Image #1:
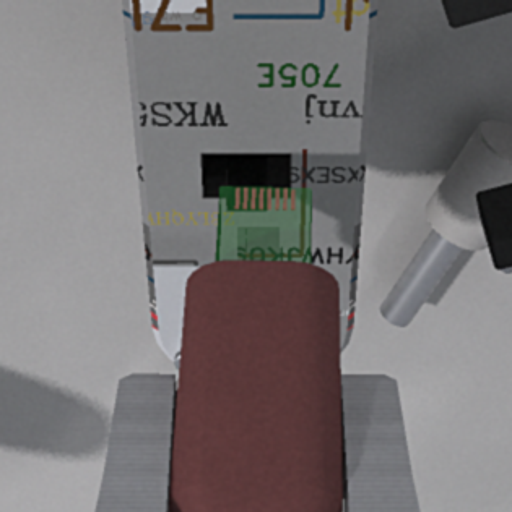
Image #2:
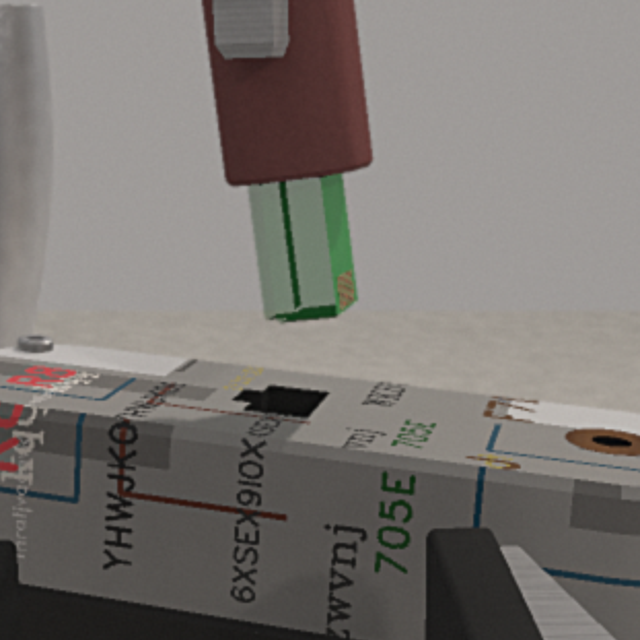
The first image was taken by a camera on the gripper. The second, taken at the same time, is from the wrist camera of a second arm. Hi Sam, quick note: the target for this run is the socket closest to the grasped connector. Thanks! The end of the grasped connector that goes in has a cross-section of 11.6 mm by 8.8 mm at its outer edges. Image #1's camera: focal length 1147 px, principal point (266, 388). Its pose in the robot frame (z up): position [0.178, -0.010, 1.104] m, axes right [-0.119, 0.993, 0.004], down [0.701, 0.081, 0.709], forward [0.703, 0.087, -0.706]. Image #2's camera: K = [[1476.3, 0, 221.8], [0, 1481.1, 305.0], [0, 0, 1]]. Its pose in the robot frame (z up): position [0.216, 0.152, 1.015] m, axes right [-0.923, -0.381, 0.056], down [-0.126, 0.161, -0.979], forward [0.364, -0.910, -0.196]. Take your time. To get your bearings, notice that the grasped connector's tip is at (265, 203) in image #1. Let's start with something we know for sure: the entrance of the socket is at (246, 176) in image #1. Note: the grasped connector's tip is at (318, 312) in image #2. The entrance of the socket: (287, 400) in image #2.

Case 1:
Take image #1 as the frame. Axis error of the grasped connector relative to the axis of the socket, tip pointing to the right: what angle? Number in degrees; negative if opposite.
1
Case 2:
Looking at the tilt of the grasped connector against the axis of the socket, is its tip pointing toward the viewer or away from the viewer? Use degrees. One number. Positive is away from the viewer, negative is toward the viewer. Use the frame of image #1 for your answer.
-12
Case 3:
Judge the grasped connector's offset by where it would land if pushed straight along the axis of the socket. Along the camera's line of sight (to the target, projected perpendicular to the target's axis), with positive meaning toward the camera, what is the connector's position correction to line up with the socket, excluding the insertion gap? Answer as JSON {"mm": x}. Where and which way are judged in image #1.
{"mm": -3}
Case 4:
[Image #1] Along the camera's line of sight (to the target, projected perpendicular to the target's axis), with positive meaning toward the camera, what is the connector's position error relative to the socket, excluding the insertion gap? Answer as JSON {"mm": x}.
{"mm": 3}
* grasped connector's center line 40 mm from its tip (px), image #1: (256, 475)
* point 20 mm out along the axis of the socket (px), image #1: (245, 268)
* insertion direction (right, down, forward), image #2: [-0.06, 0.98, 0.20]
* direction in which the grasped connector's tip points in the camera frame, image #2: [0.13, 0.98, 0.11]
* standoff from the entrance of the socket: 11 mm
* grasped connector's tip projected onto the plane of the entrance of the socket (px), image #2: (311, 410)
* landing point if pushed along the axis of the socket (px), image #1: (265, 155)
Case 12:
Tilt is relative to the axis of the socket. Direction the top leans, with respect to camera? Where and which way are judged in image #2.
Away from the camera.
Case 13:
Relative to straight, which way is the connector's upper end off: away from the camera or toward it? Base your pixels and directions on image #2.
Its upper end is off away from the camera.
